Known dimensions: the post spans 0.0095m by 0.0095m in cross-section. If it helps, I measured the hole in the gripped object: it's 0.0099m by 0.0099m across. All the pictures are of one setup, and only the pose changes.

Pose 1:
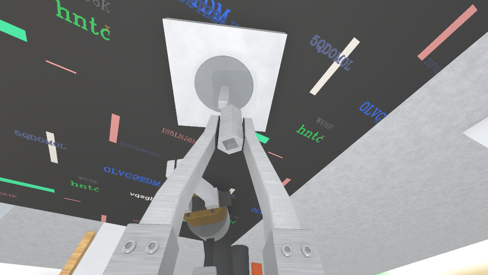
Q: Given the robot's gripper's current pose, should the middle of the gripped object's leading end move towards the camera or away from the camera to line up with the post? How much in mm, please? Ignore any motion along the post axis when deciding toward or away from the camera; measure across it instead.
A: 0.8 mm towards

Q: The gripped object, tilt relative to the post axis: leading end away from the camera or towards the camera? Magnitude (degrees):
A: 1° towards

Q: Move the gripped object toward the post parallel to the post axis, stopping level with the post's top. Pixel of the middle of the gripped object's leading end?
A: (231, 108)

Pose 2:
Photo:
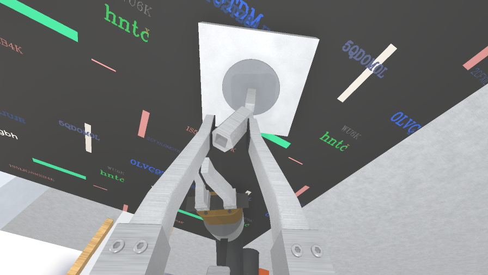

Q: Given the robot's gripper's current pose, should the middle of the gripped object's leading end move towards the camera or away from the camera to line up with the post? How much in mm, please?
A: 1.6 mm towards

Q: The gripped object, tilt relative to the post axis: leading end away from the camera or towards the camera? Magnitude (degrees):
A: 0°

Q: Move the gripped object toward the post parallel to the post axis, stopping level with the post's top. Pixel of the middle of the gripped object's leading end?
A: (245, 109)

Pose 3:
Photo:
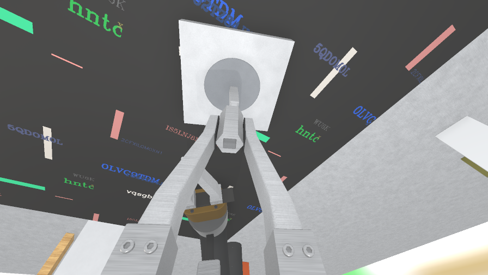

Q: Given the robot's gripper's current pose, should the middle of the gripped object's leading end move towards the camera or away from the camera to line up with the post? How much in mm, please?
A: 2.3 mm away

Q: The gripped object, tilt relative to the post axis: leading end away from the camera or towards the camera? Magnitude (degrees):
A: 0°

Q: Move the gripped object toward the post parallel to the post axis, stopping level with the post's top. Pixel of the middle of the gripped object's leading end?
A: (231, 104)

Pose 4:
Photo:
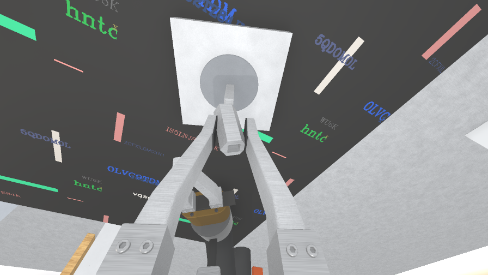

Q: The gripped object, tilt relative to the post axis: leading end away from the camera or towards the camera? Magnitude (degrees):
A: 12° towards

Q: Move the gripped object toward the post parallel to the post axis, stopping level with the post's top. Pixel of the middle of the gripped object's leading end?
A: (226, 104)

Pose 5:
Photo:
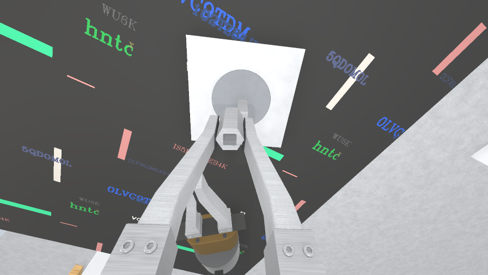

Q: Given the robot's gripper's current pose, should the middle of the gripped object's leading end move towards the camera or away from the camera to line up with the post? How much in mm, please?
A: 0.1 mm away

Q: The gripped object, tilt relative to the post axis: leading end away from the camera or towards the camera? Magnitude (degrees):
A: 0°

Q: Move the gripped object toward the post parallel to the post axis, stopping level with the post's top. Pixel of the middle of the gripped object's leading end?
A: (231, 116)

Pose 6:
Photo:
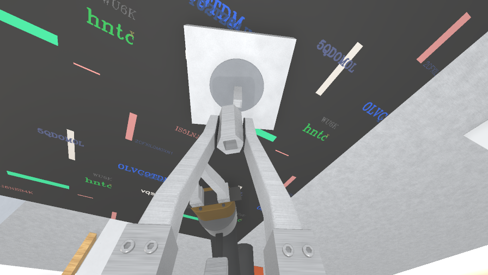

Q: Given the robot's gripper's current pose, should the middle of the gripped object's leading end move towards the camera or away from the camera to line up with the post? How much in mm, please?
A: 3.4 mm away

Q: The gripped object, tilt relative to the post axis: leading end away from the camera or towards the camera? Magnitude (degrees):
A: 4° towards

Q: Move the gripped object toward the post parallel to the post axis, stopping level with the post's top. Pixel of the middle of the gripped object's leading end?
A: (231, 101)

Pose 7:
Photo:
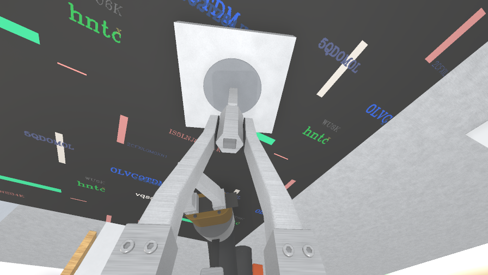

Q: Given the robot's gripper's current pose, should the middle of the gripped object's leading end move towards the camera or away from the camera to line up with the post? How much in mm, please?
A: 0.0 mm

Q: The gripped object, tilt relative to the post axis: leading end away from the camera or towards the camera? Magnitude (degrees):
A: 0°

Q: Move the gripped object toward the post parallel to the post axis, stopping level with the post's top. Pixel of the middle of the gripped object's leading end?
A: (232, 108)
